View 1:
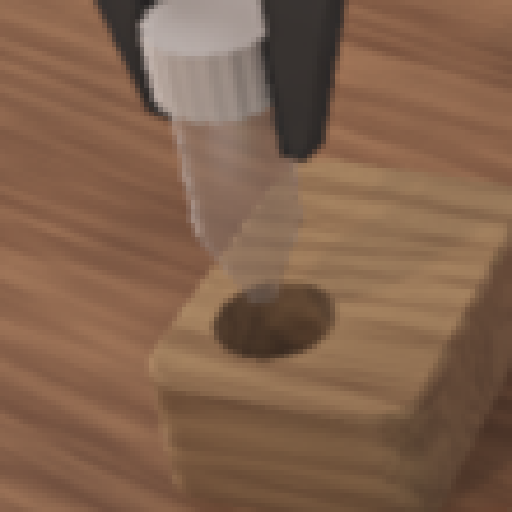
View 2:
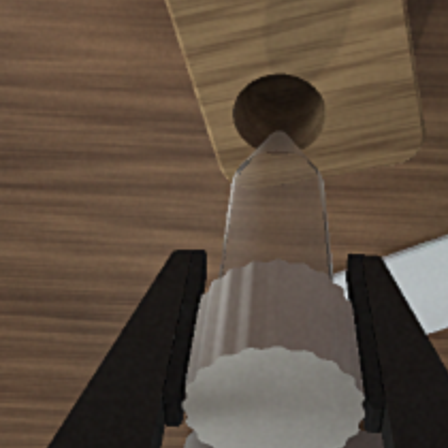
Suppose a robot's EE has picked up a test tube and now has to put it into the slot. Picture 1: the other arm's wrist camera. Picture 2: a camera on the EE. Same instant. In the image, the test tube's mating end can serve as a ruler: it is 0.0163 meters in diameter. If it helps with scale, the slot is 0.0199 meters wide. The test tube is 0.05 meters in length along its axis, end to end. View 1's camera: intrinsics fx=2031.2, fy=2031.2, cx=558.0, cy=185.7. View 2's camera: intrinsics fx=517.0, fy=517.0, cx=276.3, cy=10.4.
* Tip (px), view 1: x=262, y=295
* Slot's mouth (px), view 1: x=275, y=319
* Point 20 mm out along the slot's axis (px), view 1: x=257, y=217
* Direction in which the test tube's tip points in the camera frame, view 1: [0.06, 0.81, 0.58]
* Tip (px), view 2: x=278, y=139
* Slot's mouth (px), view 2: x=279, y=115
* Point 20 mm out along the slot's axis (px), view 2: x=278, y=178
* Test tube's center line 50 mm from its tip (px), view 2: x=273, y=406
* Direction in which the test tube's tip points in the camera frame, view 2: [0.01, -0.36, 0.93]
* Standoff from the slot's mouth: 6.1 mm
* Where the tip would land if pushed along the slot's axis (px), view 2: x=279, y=122
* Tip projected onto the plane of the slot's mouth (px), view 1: x=268, y=325

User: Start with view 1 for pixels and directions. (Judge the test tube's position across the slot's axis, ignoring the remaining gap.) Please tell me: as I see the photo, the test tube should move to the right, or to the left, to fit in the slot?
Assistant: To the right

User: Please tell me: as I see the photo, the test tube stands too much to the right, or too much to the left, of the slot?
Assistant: Too much to the left

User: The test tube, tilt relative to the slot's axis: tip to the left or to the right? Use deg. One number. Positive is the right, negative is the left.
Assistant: 0.1

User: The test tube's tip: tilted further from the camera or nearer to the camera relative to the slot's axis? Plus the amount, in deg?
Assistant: Further, 0.2 degrees

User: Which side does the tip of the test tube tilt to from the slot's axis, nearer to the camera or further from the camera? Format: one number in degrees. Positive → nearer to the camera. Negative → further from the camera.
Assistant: -0.2

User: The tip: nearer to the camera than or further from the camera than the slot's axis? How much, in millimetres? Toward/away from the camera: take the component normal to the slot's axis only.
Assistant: Nearer, 1.2 mm

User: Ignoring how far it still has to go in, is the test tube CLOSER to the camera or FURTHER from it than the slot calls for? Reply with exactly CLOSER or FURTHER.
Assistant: CLOSER
